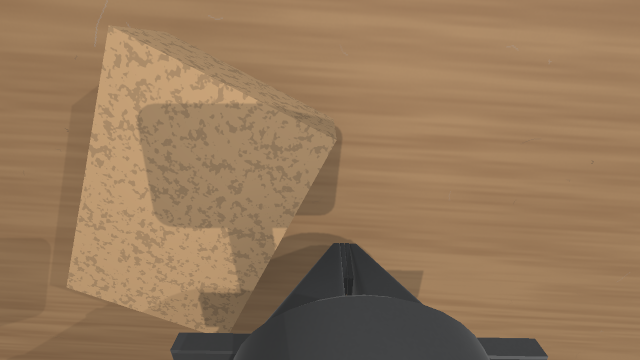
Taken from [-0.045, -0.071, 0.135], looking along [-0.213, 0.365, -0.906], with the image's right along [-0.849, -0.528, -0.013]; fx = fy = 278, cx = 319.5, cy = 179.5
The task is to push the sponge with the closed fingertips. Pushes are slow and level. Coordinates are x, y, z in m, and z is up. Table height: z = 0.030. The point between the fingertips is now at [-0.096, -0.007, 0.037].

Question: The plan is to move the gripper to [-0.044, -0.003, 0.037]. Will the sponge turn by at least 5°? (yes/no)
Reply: no
